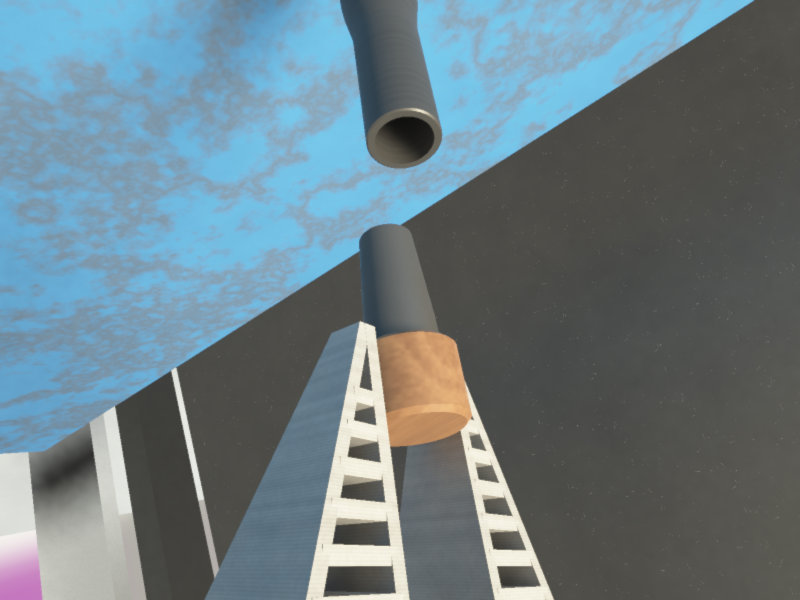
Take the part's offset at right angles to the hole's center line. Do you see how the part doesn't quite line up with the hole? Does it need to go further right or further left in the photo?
It needs to go further right.

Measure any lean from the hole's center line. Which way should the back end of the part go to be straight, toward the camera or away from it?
Toward the camera, by 2°.

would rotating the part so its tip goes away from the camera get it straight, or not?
yes

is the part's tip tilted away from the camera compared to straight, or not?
no

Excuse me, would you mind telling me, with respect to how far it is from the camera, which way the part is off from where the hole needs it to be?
Too near the camera

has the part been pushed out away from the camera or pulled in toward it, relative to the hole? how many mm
pulled in toward the camera, 1 mm

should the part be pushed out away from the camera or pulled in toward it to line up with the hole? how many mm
pushed out away from the camera, 1 mm
